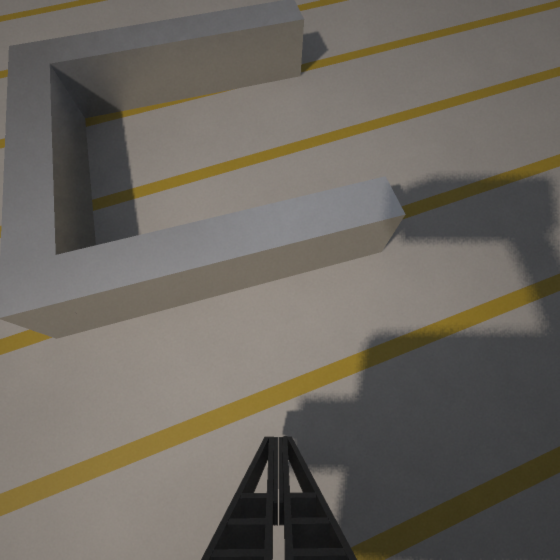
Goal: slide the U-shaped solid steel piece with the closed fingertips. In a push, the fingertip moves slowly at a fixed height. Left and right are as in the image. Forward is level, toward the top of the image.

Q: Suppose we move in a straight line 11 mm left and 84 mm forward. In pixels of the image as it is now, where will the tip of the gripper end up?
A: (251, 221)

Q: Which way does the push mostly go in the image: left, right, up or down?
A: up

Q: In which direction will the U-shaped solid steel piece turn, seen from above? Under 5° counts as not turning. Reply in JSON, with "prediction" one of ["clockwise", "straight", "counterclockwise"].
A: {"prediction": "counterclockwise"}

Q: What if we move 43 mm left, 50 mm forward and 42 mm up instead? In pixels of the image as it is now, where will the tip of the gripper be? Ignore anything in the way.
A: (115, 244)
